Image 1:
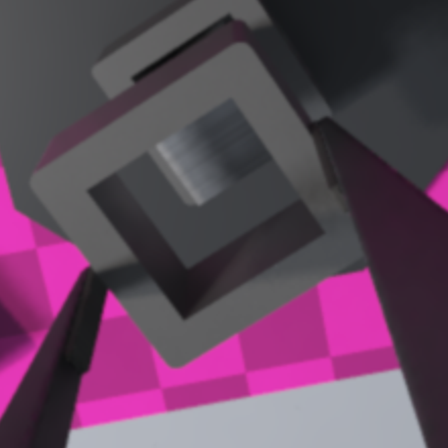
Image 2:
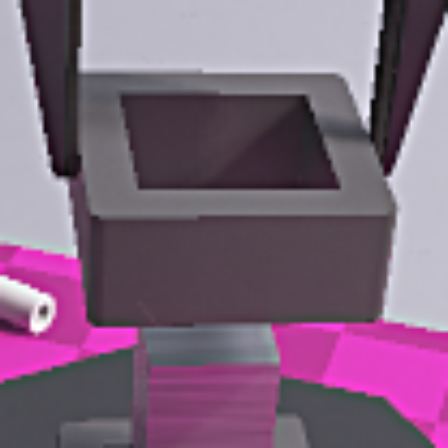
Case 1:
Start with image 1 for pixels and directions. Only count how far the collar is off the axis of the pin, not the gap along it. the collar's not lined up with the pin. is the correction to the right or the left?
to the right
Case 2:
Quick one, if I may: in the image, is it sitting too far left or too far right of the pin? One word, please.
left
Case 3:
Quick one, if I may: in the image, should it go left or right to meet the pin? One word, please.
right
